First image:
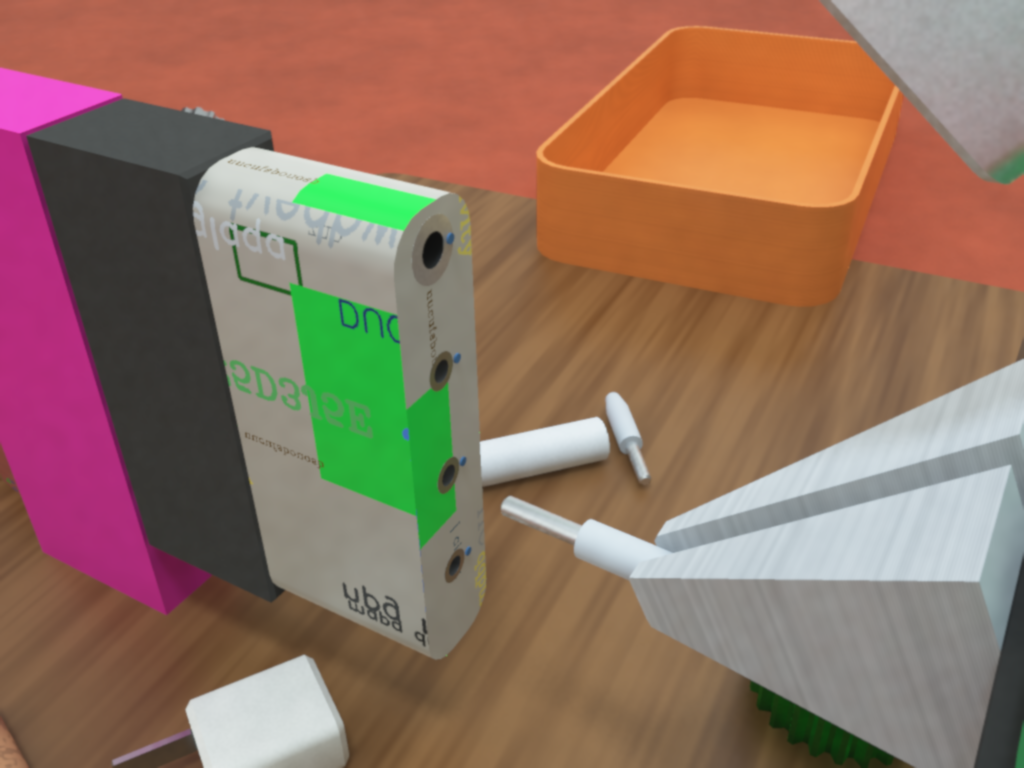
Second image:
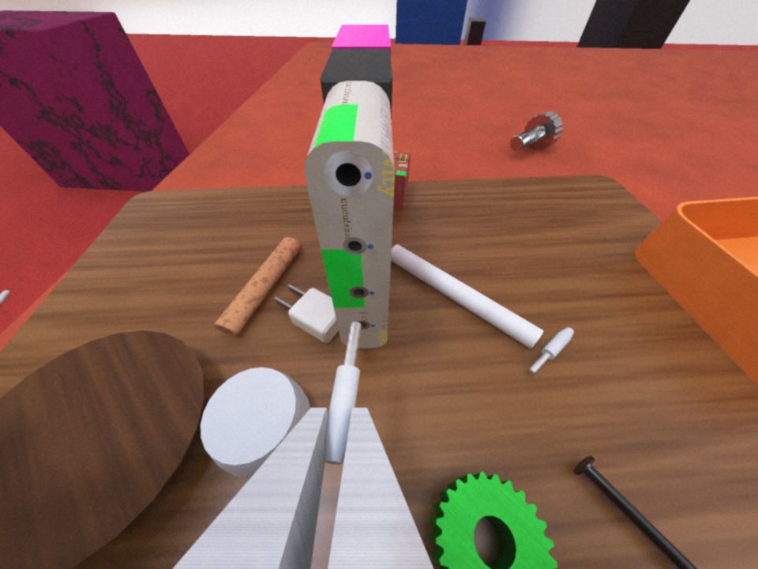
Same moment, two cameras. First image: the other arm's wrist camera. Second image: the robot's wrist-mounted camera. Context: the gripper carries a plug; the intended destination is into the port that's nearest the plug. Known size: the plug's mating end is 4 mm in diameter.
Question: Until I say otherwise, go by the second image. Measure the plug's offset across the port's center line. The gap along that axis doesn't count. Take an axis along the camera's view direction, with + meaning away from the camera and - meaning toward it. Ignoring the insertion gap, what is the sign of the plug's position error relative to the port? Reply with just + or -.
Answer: +
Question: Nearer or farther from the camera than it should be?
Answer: farther
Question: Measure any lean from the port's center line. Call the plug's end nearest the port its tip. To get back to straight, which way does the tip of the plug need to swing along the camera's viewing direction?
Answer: Toward the camera
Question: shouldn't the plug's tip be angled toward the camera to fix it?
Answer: yes
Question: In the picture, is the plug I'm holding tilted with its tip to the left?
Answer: No
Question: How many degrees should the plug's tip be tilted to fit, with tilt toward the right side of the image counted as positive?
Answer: -5°
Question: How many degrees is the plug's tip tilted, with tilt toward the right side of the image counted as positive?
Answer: 5°
